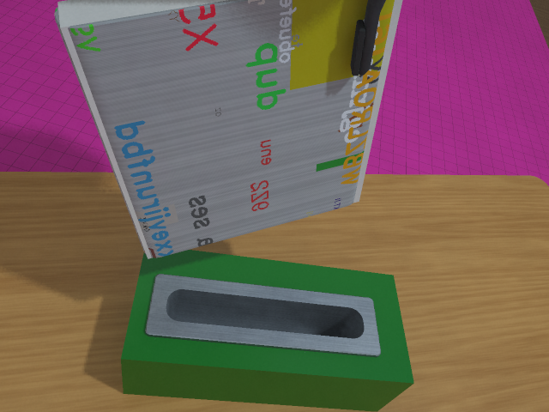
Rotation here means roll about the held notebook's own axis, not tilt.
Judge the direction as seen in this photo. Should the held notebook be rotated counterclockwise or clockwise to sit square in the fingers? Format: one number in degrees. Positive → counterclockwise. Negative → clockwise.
-19
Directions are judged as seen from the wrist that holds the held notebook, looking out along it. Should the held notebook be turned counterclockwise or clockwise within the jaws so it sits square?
Clockwise
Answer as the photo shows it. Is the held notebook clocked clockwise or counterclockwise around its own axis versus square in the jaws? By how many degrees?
Counterclockwise, 19°
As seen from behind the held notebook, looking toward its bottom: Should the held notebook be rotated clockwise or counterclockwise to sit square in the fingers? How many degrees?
Clockwise, 19°
